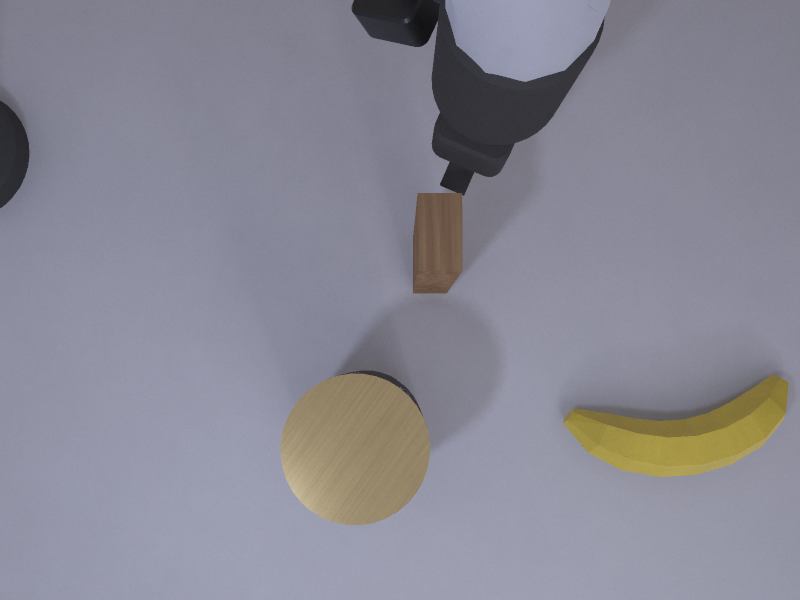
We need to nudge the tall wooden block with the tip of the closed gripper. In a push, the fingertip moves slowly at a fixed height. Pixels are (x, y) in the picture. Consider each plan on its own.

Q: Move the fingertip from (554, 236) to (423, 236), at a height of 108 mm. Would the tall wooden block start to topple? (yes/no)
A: yes

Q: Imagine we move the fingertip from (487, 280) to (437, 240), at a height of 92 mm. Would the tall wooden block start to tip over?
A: Yes
